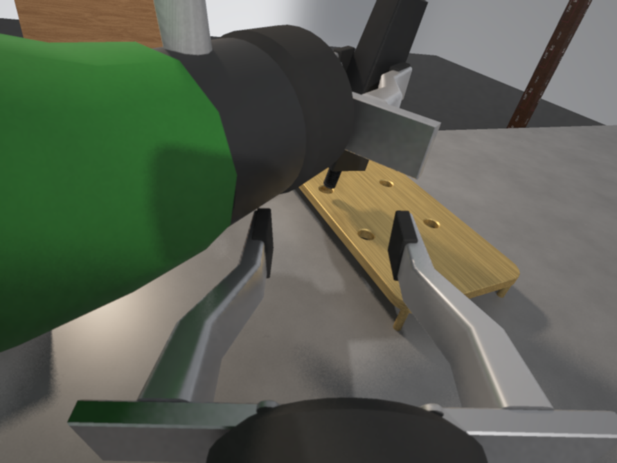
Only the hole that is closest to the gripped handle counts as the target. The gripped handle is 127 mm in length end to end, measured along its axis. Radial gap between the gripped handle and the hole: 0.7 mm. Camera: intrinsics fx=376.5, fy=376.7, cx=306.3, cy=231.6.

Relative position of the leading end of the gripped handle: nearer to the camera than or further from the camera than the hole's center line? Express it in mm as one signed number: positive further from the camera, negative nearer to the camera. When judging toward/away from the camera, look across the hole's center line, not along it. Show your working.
Tip at [329, 185], hole at [326, 189]
Gap along the axis ≈ 9.4 mm
Pushed straight in, it lands at [326, 195]
Its miss has a component of 6.3 px nearer to the camera
Scale that way ≈ 0.65 px/mm
Offset = 6.3 / 0.65 = 9.7 mm
=> -9.7
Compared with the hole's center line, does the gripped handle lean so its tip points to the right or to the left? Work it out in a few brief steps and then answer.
Tip at [329, 185]
50 mm back along its center line: [353, 124]
If it were straight, that would be at [344, 119]
The difference has a component of 10.1 px to the right
At about 1.52 px/mm, that's 10.1 / 1.52 = 6.6 mm
Its upper end leans asin(6.6 / 50) = 8° that way, so its tip points to the left
=> left
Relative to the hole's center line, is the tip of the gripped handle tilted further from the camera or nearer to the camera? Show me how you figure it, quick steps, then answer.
If it were straight, the gripped handle would be seen about 62° from end-on
It's seen about 58° from end-on
Its upper end leans 62 - 58 = 4° nearer to the camera, so its tip points further from the camera
=> further
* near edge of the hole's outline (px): [325, 192]
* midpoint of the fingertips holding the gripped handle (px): [373, 73]
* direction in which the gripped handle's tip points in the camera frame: [-0.28, 0.71, 0.64]
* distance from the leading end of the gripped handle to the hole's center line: 9.8 mm
